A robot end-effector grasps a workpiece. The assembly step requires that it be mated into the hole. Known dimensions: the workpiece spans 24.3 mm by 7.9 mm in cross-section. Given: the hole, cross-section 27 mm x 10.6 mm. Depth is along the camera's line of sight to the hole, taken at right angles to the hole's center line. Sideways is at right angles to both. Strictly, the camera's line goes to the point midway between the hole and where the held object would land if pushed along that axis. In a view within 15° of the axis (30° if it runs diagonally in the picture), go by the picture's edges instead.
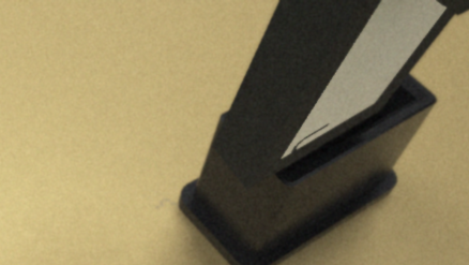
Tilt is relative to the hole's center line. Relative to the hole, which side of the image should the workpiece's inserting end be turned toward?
Right
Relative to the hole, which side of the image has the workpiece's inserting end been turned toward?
Left
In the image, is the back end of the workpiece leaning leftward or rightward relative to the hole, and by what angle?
Rightward, 4°
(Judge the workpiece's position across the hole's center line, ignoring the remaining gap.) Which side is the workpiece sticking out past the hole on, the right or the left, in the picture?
left
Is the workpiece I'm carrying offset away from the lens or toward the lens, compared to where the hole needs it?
It's offset toward the lens.
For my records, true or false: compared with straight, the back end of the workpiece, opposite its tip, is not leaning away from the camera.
True
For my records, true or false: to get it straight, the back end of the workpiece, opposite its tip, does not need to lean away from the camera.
False
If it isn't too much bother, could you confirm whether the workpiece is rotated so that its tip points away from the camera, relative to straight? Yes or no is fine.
Yes
